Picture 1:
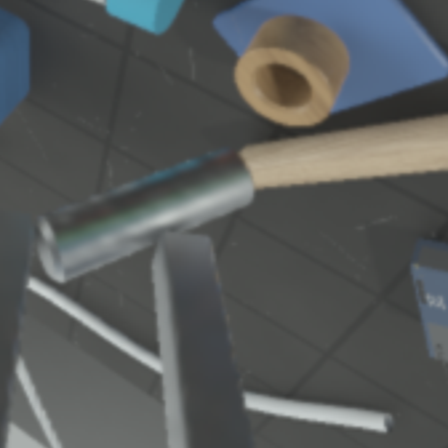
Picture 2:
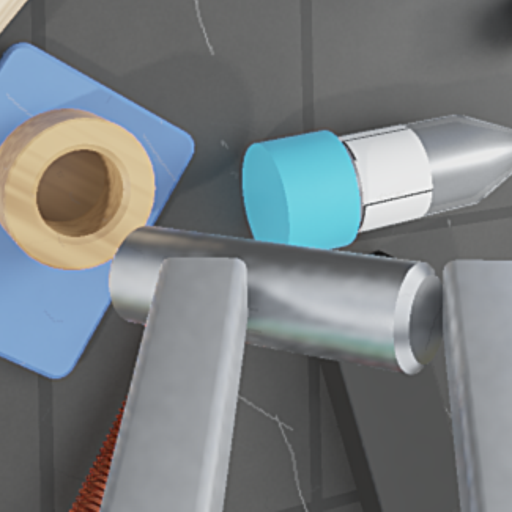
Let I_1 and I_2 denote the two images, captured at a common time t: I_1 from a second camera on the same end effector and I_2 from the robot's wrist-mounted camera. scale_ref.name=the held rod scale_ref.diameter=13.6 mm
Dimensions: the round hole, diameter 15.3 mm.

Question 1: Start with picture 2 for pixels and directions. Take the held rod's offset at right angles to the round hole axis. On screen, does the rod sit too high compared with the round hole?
No
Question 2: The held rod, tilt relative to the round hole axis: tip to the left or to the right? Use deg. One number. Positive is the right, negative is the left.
-33
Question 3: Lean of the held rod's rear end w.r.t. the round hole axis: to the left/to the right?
right
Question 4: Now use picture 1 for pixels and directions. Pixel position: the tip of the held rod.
(239, 174)
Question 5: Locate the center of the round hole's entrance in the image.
(282, 88)
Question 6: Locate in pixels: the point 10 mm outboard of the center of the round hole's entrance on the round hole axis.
(268, 113)
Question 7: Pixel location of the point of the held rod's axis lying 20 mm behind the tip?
(163, 204)
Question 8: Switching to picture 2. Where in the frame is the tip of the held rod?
(133, 271)
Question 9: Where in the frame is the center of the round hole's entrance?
(82, 194)
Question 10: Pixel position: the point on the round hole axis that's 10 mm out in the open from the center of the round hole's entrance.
(96, 205)
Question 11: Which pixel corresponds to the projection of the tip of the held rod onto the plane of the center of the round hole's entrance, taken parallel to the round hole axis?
(77, 223)
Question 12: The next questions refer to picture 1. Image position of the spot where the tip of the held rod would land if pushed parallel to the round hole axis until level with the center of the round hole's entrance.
(290, 78)
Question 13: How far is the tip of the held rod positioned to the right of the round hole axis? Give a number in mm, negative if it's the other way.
0.7
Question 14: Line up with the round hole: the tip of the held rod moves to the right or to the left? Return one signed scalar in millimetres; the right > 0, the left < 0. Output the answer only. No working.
-0.7
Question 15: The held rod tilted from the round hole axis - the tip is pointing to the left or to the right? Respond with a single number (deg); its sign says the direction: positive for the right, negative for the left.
33
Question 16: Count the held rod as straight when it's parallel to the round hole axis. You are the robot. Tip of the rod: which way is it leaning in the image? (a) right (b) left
a
